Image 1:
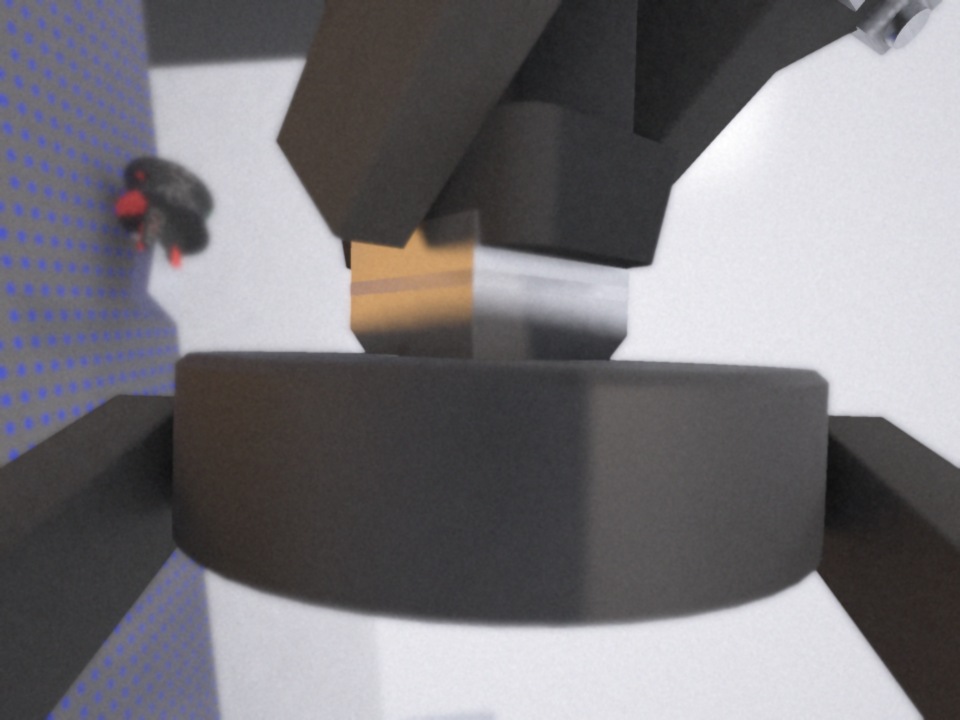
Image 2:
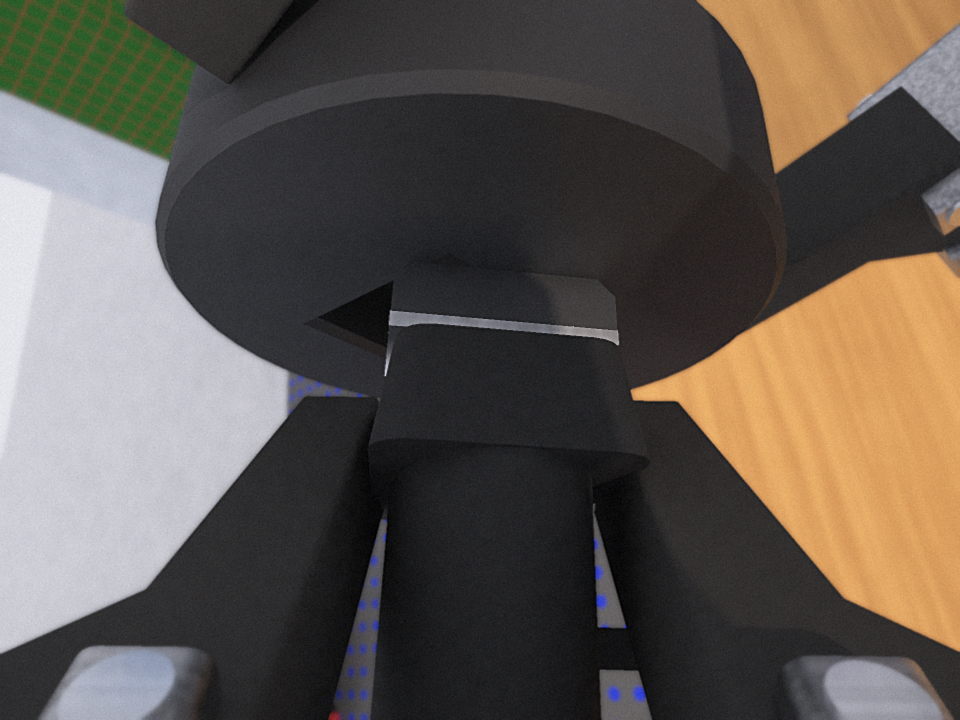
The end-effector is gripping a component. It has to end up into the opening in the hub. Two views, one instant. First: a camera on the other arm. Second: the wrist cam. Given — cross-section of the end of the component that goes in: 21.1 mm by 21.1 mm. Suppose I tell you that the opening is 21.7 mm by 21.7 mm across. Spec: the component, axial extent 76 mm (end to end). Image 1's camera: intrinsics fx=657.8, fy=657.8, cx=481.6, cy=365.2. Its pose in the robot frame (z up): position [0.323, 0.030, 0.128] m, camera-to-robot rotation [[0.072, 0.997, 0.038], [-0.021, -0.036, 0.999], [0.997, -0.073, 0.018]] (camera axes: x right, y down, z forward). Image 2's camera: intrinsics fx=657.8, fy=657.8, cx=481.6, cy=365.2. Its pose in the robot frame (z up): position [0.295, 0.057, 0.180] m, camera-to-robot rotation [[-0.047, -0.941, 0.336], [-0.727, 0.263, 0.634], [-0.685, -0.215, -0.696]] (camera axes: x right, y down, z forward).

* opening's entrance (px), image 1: (483, 357)
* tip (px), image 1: (485, 357)
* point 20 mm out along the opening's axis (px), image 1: (488, 186)
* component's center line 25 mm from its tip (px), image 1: (492, 121)
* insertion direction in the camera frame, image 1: [-0.03, 1.00, 0.03]
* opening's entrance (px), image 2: (447, 331)
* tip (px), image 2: (490, 314)
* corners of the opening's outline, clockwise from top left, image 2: (315, 324), (449, 260), (576, 338), (445, 380)
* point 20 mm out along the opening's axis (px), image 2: (438, 501)
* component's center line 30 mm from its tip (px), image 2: (483, 602)
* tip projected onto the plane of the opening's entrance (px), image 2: (490, 313)
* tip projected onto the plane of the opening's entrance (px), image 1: (485, 358)
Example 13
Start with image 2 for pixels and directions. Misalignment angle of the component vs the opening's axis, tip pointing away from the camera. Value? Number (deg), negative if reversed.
0.0
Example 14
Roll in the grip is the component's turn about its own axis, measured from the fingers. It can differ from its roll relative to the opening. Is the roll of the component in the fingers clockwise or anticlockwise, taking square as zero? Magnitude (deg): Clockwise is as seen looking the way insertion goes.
clockwise, 7.5°
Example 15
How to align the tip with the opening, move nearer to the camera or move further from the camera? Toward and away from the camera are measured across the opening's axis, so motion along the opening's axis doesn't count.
further
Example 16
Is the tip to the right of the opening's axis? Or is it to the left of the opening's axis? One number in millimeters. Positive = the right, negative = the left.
+5
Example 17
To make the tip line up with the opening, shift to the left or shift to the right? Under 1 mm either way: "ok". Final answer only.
left
